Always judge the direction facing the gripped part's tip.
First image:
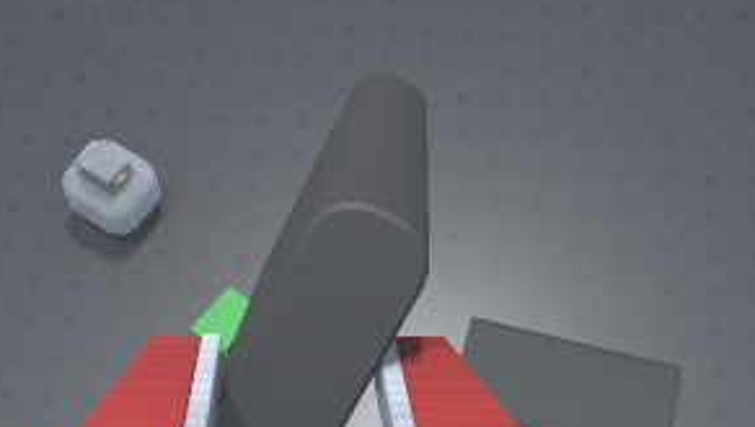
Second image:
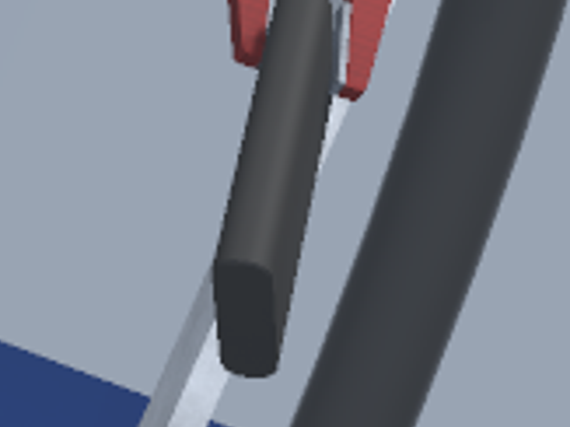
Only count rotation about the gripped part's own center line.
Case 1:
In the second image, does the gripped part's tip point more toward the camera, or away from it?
toward
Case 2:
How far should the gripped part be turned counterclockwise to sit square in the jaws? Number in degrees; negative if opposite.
-26
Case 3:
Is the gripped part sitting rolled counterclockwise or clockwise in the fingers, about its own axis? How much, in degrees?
26° counterclockwise
